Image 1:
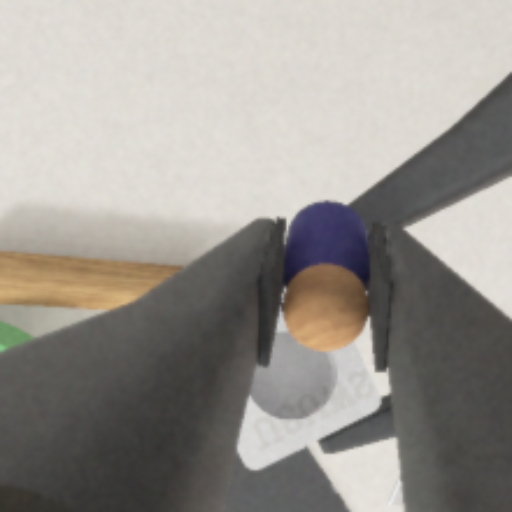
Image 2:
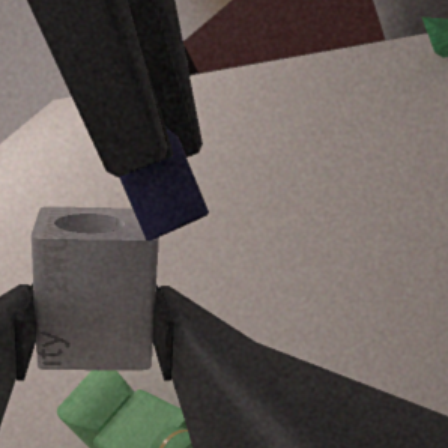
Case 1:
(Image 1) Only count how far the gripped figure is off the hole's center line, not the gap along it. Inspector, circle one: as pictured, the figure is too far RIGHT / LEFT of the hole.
Right

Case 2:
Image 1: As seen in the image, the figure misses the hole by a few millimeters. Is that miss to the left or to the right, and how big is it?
To the right, 5.9 mm

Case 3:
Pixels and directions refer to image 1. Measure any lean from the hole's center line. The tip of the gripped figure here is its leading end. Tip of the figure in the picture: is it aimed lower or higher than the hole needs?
higher

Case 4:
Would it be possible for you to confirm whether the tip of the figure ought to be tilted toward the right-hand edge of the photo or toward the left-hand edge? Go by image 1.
It ought to be tilted toward the left-hand edge.

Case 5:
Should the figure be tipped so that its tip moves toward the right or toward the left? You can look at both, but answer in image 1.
Its tip should move toward the left.

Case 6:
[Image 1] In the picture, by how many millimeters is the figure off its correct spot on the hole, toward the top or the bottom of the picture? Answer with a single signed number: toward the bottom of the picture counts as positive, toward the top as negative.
-23.2 mm

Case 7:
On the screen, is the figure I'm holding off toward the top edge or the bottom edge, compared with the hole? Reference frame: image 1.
top
